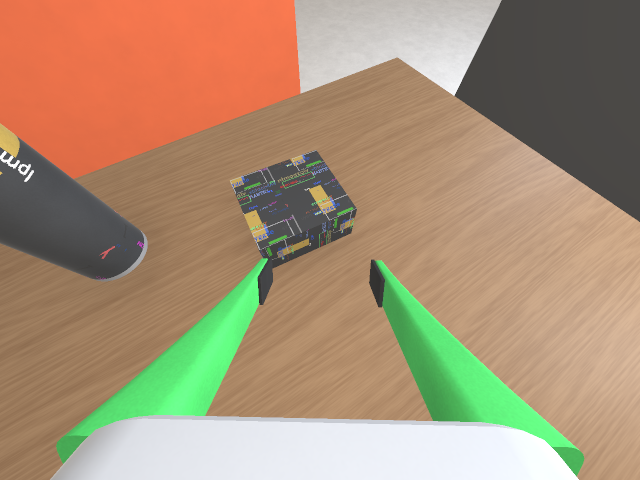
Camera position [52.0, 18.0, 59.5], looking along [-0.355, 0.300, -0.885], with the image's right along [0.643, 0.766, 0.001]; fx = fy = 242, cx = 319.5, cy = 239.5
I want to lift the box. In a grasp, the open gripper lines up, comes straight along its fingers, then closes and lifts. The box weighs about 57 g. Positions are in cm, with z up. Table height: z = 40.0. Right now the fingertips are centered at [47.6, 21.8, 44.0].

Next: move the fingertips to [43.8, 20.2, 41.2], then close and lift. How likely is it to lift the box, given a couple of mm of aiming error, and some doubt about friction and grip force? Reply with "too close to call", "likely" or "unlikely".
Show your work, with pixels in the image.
Open fingertips: [235, 260] and [315, 261]
Their height above the table: 1.2 cm
Way in: clear.
The fingers overlap it by 1.4 cm from their tips.
They meet a corner or a slope.
That's too steep for friction to hold.
Answer: unlikely
